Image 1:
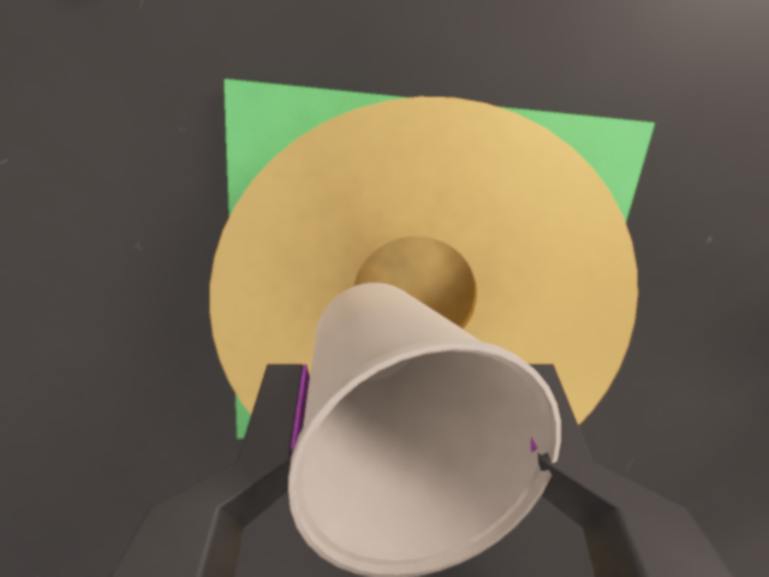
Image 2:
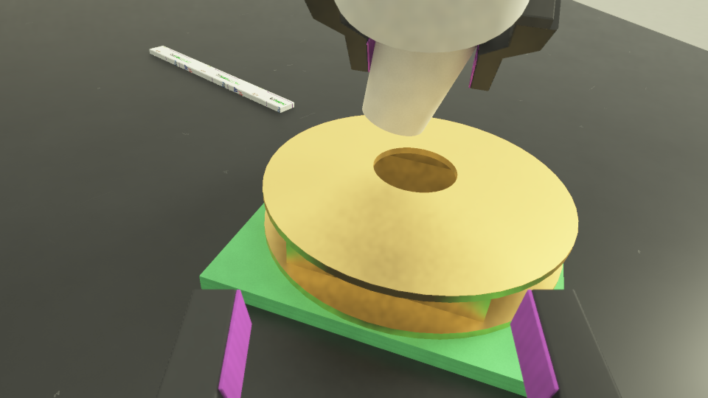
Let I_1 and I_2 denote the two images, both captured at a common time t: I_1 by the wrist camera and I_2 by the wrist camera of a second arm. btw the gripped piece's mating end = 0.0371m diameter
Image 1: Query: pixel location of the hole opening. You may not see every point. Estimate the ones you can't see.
(414, 297)
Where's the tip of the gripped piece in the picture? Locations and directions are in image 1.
(370, 335)
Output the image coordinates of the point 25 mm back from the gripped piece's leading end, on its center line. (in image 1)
(388, 373)
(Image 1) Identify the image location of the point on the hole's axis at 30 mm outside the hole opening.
(420, 329)
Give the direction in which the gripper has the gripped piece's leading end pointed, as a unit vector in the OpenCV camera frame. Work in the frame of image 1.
[-0.23, -0.32, 0.92]
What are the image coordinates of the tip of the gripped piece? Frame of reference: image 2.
(393, 117)
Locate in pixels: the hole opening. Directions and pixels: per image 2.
(415, 168)
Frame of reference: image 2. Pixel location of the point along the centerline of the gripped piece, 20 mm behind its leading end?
(405, 86)
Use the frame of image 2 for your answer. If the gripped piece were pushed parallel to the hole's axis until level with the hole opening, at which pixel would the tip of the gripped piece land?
(387, 164)
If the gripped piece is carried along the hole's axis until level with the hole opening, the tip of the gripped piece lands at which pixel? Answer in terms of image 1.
(373, 300)
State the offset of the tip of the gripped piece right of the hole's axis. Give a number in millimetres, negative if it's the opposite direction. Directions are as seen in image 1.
-17
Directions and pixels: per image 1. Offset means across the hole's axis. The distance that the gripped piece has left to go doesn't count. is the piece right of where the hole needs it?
no
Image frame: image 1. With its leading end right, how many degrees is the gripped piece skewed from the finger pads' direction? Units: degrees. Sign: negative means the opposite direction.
-13
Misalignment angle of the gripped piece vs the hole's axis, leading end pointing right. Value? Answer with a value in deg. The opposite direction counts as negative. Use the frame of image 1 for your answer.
-13
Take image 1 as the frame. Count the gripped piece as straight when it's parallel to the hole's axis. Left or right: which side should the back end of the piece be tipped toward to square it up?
Left
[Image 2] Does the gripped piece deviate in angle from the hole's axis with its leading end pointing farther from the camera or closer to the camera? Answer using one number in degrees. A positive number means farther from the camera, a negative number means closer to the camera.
1
